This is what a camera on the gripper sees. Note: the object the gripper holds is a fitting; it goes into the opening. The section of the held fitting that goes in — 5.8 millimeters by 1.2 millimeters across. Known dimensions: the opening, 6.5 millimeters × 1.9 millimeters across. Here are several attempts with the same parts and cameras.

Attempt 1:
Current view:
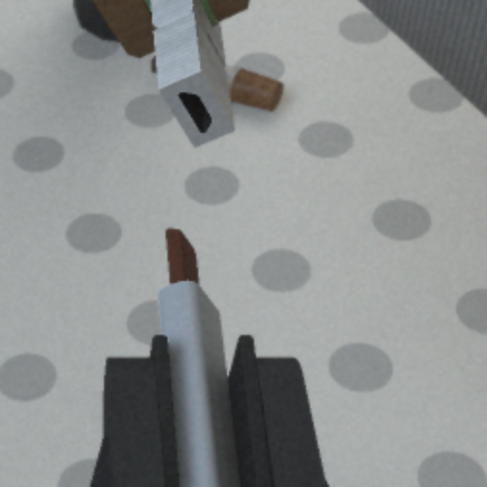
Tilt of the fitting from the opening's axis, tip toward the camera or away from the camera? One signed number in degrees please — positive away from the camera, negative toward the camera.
1.1
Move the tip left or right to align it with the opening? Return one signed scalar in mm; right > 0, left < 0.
2.8
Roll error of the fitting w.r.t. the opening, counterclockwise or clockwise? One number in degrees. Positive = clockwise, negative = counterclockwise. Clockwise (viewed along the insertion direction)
-1.4

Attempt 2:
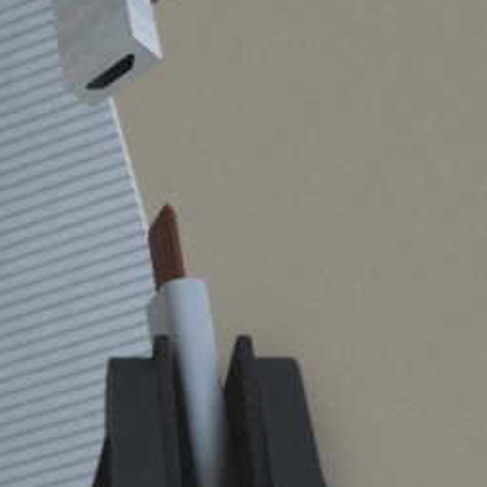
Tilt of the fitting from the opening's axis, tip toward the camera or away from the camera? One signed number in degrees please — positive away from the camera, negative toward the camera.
-8.7
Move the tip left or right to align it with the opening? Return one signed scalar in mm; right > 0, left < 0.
-2.3
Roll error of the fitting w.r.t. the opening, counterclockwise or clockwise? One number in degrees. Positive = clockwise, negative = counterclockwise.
-34.2

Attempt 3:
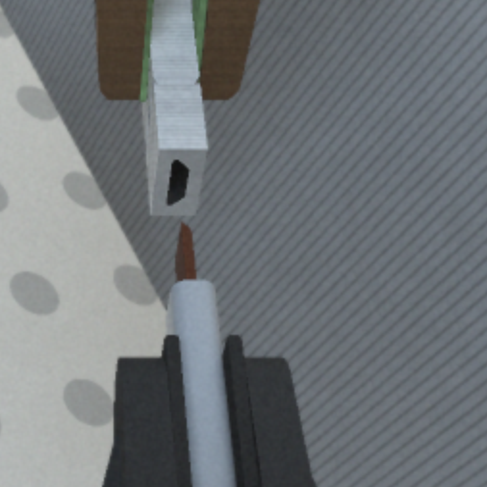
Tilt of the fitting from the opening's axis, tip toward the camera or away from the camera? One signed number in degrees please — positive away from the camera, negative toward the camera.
0.0
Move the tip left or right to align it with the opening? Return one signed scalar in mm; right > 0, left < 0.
0.0
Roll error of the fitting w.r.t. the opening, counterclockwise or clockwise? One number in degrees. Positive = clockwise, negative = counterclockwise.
0.0

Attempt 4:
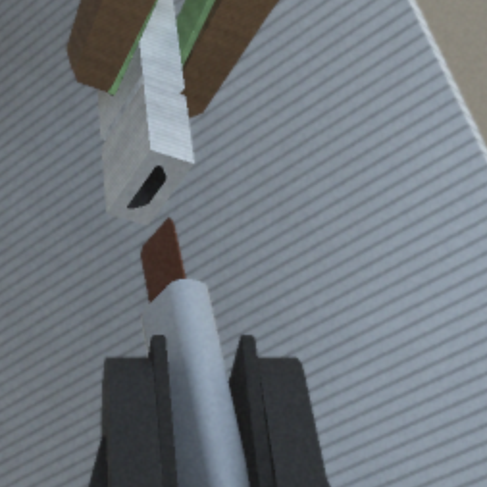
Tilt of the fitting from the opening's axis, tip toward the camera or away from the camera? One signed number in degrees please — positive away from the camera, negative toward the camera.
-3.8
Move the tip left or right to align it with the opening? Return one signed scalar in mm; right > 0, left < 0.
-0.5
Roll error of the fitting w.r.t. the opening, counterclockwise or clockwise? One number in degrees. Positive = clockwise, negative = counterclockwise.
3.6

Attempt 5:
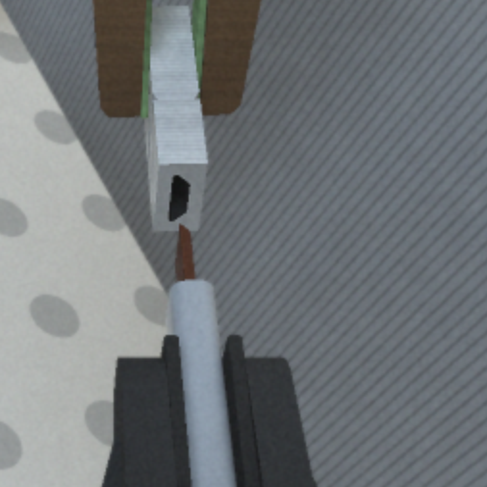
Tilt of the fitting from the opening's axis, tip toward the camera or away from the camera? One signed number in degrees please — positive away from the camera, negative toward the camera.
0.0
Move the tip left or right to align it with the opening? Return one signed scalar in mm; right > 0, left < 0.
0.1
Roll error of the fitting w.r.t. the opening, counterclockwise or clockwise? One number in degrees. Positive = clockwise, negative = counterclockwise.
0.0

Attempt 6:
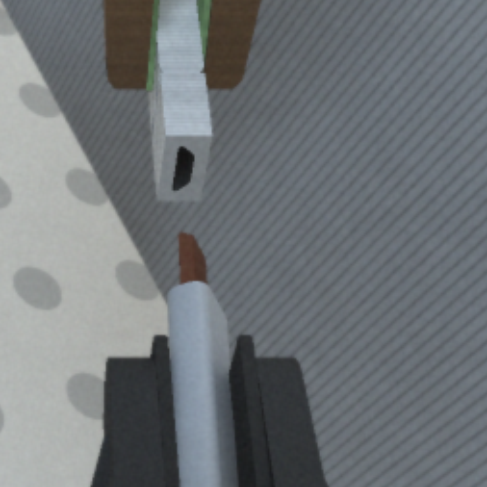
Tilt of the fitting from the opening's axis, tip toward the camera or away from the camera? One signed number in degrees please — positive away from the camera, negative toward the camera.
4.8
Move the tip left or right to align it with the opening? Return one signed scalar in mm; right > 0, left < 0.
-0.3
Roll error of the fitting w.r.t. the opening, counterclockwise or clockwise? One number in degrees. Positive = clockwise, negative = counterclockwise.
-27.7

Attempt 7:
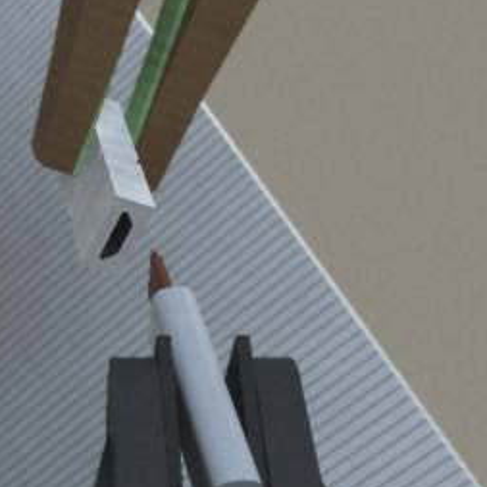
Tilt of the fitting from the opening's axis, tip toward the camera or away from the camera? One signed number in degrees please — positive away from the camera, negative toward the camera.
0.0
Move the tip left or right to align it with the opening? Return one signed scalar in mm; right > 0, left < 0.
-2.6
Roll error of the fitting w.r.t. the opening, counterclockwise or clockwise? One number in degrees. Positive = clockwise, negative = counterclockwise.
-22.9

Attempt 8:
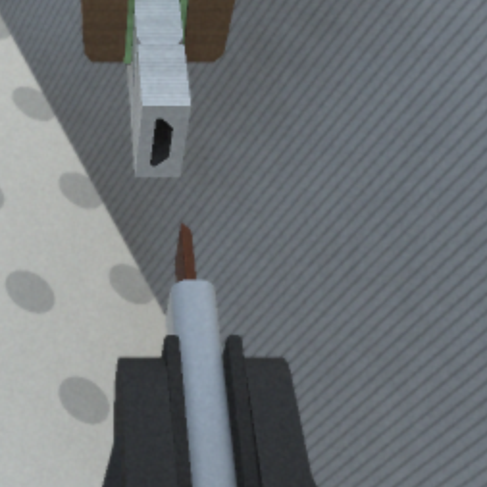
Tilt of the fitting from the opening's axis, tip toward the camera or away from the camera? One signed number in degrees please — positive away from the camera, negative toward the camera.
0.0
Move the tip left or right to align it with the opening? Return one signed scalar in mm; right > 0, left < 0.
-1.2
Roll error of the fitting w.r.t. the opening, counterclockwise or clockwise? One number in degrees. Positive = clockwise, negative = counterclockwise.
0.0
